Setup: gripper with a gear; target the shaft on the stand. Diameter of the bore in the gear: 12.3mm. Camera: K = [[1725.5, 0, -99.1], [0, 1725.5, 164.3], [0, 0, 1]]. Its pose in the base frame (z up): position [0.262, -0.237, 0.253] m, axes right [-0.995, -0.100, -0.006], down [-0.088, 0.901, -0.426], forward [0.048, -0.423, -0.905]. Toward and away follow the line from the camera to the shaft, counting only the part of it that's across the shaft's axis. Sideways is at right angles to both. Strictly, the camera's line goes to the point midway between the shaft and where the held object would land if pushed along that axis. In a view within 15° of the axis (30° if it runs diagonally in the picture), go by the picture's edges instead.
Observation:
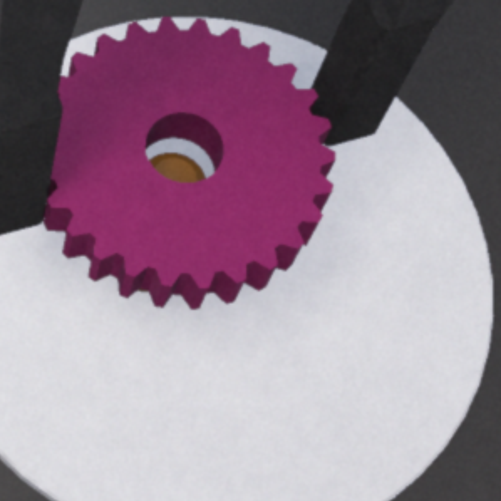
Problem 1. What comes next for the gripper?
It's lined up and straight, so guide it straight on.
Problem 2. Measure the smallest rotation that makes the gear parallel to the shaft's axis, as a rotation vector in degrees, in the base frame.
[0, 0, 0]
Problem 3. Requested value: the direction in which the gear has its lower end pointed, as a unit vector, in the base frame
[0.00, 0.00, -1.00]
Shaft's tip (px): x=174, y=177
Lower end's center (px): x=176, y=172
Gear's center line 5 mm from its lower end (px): x=180, y=159
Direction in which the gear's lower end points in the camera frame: [0.00, 0.43, 0.90]
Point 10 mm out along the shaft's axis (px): x=183, y=151
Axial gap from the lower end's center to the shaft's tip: 2 mm
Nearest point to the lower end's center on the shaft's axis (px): x=176, y=172
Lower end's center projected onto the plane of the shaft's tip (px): x=174, y=178
